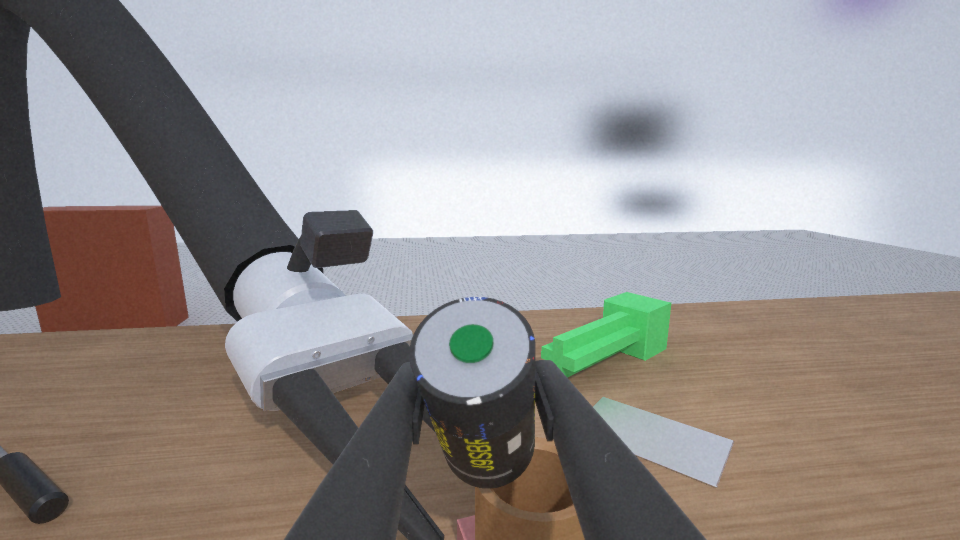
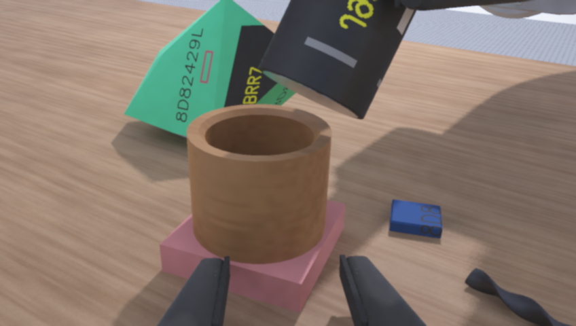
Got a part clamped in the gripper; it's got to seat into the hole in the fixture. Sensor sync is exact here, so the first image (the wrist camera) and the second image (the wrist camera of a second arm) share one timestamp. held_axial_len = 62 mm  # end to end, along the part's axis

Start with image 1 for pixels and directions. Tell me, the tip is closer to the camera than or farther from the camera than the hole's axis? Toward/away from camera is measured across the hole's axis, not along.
Closer
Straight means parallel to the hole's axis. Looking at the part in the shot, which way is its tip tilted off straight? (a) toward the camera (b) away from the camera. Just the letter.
b
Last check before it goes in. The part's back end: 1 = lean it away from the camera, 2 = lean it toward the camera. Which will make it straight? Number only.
1
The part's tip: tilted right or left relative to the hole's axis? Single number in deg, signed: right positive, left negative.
2.4
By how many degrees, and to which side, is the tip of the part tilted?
2.4° to the right
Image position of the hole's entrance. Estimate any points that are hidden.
(535, 473)
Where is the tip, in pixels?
(488, 440)
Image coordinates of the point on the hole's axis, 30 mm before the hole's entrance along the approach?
(538, 400)
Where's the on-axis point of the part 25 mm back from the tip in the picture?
(483, 408)
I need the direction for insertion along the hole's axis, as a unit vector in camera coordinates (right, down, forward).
[0.00, 0.97, 0.24]
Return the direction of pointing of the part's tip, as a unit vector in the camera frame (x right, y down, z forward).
[0.09, 0.68, 0.72]
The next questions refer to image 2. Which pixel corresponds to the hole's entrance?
(259, 129)
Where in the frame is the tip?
(310, 95)
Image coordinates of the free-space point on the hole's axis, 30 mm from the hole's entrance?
(260, 33)
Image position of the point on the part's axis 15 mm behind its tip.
(333, 47)
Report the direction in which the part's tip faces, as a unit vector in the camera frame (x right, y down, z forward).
[-0.44, 0.90, 0.04]
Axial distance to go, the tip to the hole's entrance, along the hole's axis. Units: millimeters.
15.1 mm
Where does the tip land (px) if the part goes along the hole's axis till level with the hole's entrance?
(307, 143)
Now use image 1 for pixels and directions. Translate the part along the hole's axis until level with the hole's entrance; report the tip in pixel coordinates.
(488, 476)
